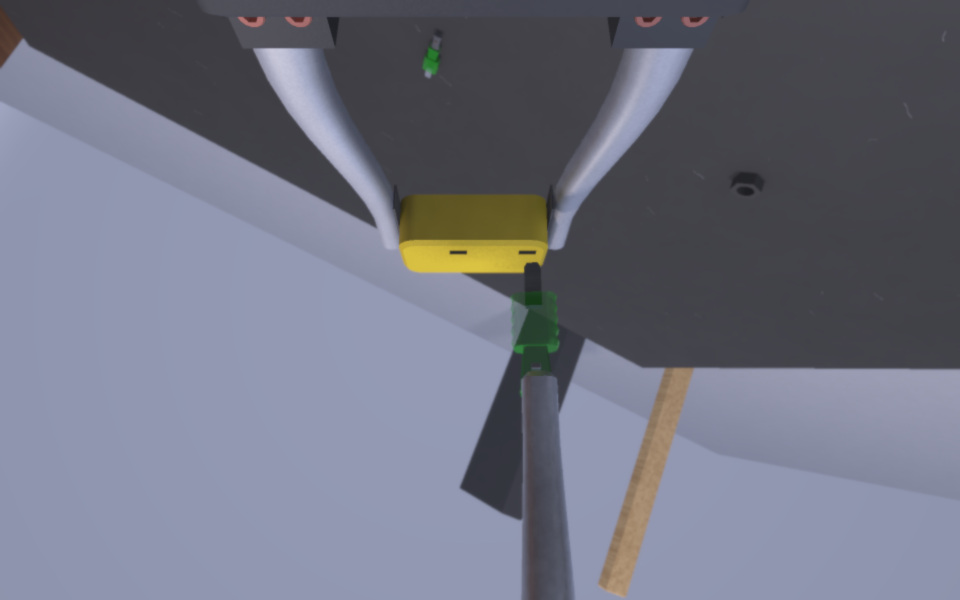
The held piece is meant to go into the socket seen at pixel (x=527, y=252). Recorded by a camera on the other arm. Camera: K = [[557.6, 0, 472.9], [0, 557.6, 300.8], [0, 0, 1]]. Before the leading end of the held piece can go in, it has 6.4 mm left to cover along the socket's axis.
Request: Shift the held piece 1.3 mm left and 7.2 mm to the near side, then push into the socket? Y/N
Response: No. That move goes the wrong way. Swing the held piece's back end 10 degrees to the far side, pivoting on its tip. Turn it 6 degrees clockwise, as seen from its back end. Shift the held piece 1.3 mm left and 7.2 mm to the far side. Then slide it straight in.
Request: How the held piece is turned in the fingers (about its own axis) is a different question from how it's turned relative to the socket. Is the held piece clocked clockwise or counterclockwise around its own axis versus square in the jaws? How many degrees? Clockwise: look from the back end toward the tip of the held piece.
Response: Can't tell exactly from this view: probably between 8 degrees clockwise and 21 degrees counterclockwise. A closer look or another angle would help.
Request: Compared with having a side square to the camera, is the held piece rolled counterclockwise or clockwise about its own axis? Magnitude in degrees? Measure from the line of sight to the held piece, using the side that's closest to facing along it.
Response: Hard to tell from this view: probably between 7 degrees clockwise and 22 degrees counterclockwise. I'd look again from closer, or from another side.
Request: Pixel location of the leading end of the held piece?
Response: (532, 263)
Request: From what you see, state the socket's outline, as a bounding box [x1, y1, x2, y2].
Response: [518, 250, 536, 254]
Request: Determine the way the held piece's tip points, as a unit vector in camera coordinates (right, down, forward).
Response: [0.02, -0.89, 0.46]
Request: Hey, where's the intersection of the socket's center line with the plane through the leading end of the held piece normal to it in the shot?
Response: (527, 272)
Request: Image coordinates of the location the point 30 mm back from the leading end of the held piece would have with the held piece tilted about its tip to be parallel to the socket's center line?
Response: (535, 369)
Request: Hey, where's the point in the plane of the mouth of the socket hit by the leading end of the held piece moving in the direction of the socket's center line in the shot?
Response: (531, 242)
